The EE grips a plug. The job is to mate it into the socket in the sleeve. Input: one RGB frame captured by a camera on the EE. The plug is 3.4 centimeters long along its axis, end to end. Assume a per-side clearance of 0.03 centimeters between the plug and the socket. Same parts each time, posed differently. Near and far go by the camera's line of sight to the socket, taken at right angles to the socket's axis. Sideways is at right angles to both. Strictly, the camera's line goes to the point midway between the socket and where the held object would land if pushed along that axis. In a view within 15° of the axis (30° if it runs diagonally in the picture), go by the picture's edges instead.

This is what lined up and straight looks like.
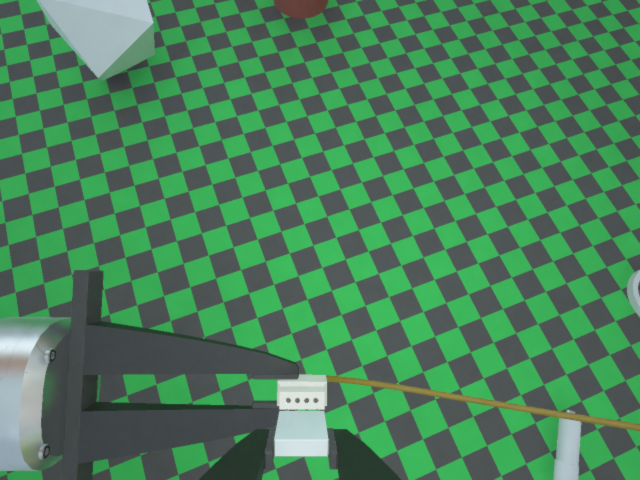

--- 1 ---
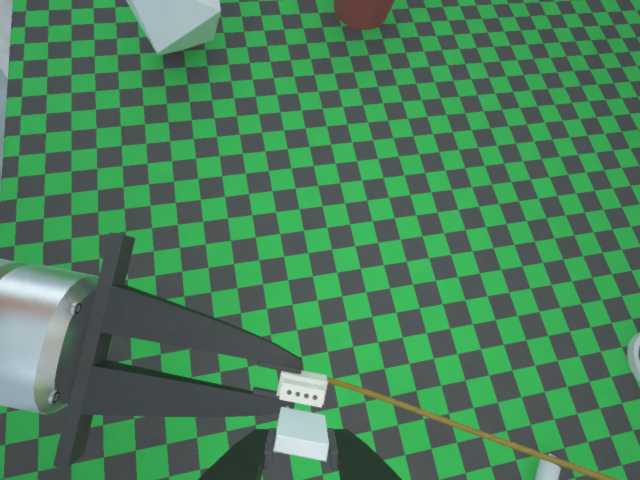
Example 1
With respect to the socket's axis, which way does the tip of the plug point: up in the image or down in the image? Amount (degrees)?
0 deg
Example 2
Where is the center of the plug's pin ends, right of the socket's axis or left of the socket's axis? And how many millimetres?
0 mm
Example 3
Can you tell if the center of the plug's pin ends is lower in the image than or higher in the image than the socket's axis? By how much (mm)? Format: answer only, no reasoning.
0 mm
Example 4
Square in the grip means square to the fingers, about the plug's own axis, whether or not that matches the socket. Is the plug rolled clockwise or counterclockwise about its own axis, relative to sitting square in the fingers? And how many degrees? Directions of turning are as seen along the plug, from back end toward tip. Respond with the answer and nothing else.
11 deg clockwise
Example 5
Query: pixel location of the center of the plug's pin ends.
(301, 410)
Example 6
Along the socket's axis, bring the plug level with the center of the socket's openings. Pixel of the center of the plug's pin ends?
(301, 395)

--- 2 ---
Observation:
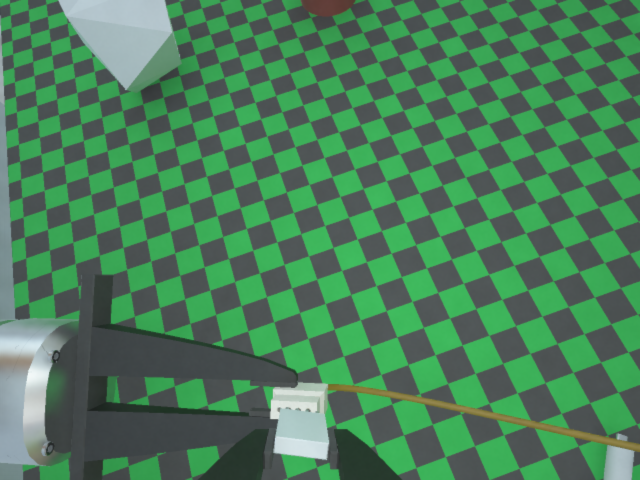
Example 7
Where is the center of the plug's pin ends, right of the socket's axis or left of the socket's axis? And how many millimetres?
2 mm right
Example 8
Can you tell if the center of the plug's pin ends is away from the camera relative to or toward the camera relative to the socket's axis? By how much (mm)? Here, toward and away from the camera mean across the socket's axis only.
3 mm toward
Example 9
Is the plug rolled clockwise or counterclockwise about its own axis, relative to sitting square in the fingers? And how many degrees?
7 deg clockwise
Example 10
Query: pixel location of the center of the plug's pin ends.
(301, 410)
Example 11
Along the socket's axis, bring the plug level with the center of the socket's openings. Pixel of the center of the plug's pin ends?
(303, 406)

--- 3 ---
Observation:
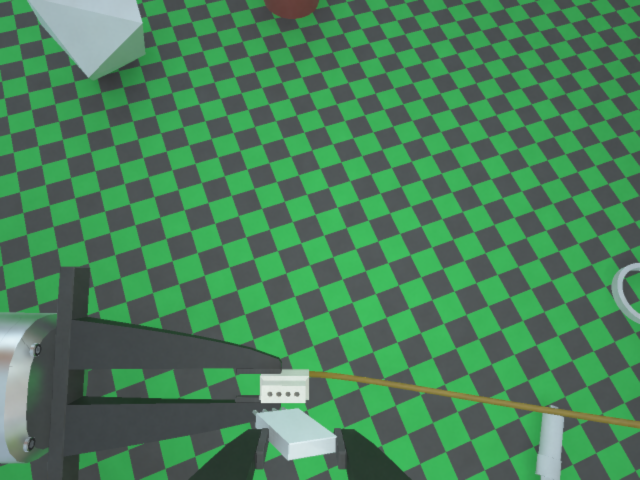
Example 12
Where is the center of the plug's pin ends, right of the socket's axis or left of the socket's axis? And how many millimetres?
4 mm left
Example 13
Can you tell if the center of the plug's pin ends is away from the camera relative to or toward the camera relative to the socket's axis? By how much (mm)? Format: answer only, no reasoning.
2 mm away
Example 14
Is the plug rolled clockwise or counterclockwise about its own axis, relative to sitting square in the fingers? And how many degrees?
2 deg clockwise
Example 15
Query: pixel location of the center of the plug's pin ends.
(268, 410)
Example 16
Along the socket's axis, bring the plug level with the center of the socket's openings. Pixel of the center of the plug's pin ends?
(272, 396)

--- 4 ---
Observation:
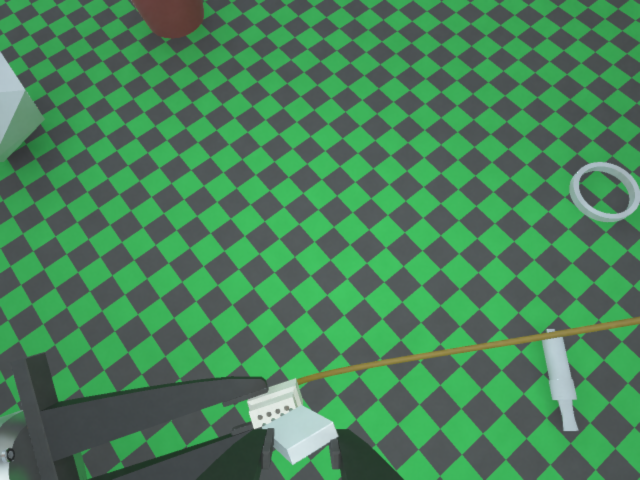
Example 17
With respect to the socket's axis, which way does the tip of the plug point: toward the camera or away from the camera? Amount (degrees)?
9 deg away
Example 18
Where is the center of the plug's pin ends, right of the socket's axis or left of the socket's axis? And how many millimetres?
2 mm right
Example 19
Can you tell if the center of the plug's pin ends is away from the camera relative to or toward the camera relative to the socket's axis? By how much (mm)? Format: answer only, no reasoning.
3 mm toward
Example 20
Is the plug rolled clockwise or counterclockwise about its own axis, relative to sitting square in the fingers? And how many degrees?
24 deg counterclockwise
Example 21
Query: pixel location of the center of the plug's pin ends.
(277, 417)
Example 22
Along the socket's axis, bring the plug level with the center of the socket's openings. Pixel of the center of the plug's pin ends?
(279, 407)

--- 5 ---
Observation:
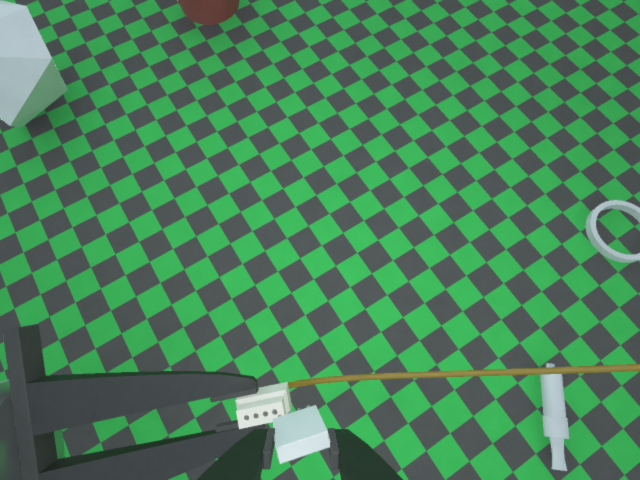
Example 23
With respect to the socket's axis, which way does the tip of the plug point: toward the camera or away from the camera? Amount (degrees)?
2 deg away
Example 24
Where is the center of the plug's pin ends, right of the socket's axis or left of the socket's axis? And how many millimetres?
12 mm right
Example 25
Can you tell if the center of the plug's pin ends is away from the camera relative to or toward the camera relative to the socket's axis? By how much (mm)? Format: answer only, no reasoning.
6 mm toward
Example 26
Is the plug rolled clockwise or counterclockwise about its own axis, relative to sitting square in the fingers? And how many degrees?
16 deg counterclockwise
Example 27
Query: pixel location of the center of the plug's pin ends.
(294, 411)
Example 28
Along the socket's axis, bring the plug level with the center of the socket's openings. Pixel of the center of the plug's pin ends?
(294, 405)

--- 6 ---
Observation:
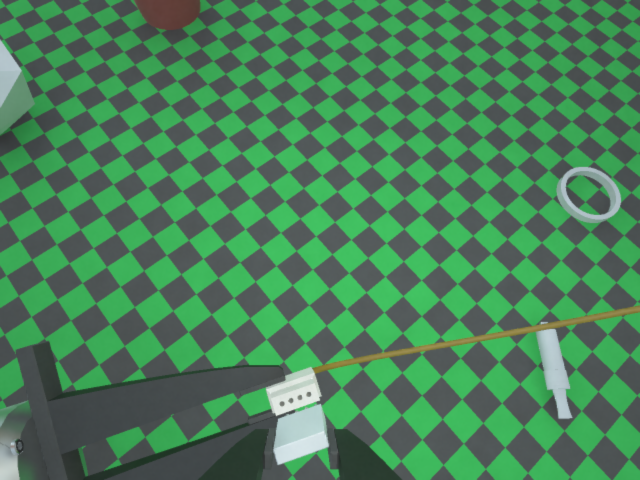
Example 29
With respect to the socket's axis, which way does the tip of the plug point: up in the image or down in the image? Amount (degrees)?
1 deg up
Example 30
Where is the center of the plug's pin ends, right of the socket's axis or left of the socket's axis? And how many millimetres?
2 mm right
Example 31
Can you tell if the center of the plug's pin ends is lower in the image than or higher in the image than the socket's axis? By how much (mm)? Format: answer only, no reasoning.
2 mm lower
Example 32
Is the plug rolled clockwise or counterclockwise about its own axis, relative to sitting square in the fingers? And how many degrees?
19 deg counterclockwise
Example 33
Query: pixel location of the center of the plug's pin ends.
(301, 410)
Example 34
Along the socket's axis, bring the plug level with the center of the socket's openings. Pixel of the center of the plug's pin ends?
(299, 403)
